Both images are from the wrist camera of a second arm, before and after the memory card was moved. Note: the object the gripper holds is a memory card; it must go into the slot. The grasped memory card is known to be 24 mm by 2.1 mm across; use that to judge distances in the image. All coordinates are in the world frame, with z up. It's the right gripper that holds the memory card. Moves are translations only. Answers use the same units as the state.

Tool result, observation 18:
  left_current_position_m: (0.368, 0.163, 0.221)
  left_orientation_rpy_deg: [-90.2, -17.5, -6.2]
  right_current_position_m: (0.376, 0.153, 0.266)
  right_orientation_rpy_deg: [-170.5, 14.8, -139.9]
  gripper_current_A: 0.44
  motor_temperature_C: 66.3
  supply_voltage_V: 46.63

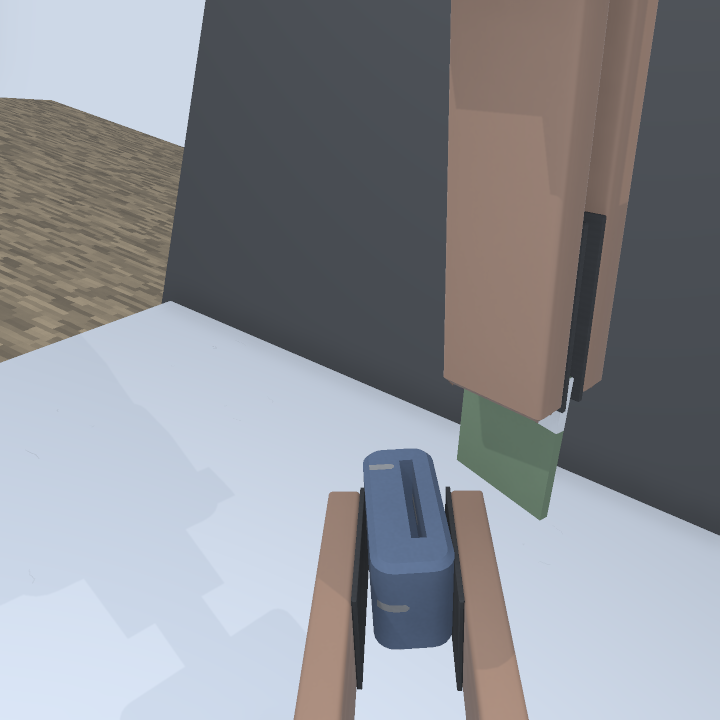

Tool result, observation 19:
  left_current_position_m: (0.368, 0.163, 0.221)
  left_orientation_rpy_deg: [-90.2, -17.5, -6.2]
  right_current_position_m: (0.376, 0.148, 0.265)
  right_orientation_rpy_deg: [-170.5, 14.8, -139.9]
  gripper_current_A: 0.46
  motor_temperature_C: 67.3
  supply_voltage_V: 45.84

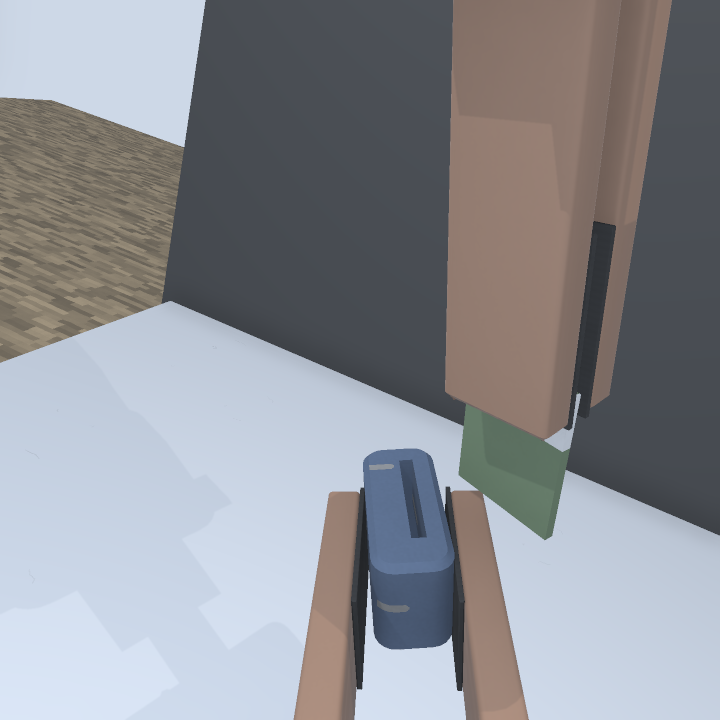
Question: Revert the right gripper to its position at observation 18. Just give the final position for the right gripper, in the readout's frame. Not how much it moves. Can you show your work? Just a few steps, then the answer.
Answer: Now at (0.376, 0.148, 0.265)
Move by (0.000, 0.005, 0.001)
x: 0.376 + 0.000 = 0.376
y: 0.148 + 0.005 = 0.153
z: 0.265 + 0.001 = 0.266
Final answer: (0.376, 0.153, 0.266)

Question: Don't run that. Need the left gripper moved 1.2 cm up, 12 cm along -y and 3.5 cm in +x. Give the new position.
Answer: (0.403, 0.043, 0.233)
